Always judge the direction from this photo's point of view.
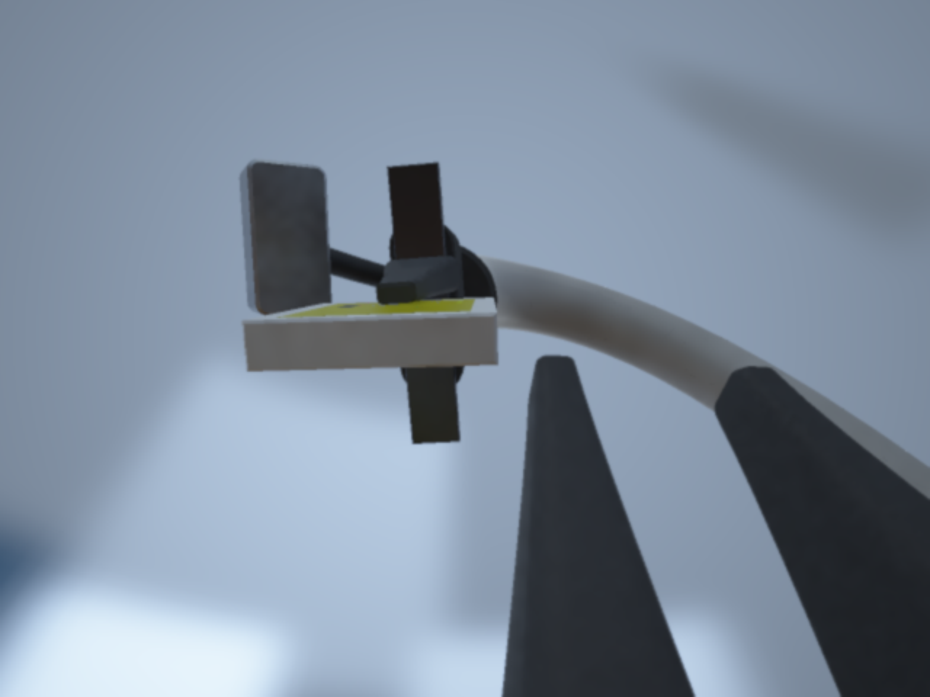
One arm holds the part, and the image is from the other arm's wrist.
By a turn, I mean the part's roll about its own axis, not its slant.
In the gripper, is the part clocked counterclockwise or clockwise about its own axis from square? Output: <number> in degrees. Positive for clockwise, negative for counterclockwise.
+2
